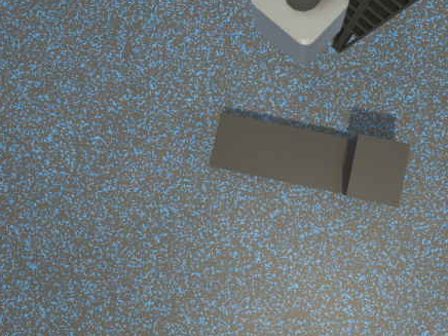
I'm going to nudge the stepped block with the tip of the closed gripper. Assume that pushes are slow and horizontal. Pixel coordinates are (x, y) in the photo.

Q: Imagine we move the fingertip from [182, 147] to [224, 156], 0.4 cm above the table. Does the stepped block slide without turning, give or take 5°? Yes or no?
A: Yes
